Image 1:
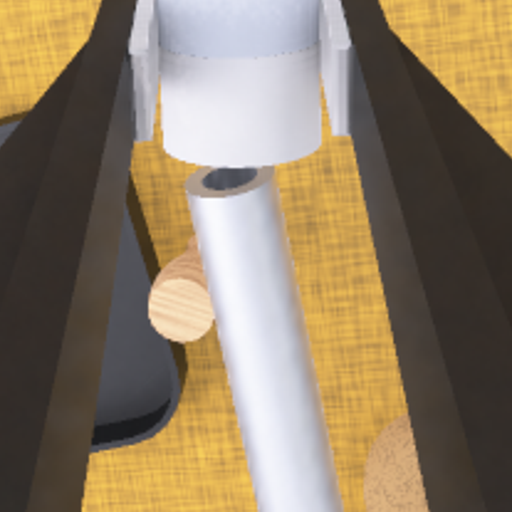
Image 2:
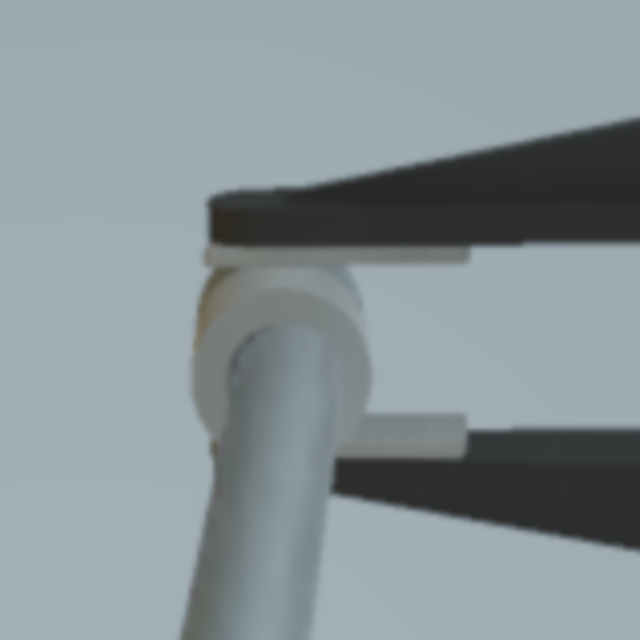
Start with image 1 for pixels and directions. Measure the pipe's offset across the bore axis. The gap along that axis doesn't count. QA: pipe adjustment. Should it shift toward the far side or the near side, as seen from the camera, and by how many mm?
Far side, 0.9 mm
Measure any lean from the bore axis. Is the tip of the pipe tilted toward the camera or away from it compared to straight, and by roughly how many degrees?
Toward the camera, 5°
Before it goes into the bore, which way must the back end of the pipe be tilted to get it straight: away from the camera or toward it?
The back end must be tilted 5° toward the camera.
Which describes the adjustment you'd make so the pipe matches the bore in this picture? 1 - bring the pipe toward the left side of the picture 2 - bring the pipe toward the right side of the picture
2
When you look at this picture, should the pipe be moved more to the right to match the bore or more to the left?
right
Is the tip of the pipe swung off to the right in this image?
No.
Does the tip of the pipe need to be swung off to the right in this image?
Yes.
